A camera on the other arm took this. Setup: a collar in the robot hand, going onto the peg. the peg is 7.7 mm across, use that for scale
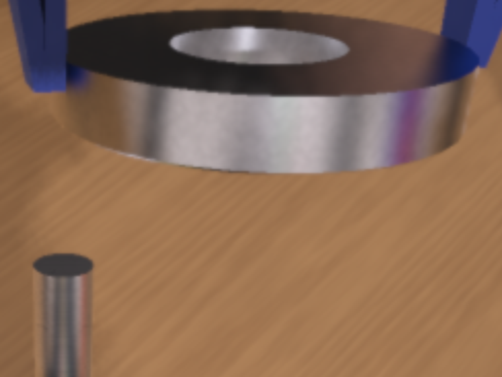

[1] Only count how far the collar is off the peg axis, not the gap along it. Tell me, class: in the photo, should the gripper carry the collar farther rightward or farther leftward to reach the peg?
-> It should carry it farther leftward.
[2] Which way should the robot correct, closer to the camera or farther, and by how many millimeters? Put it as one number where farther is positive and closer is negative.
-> +3.8 mm
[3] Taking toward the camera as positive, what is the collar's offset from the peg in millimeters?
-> 3.8 mm
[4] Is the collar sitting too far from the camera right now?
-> No
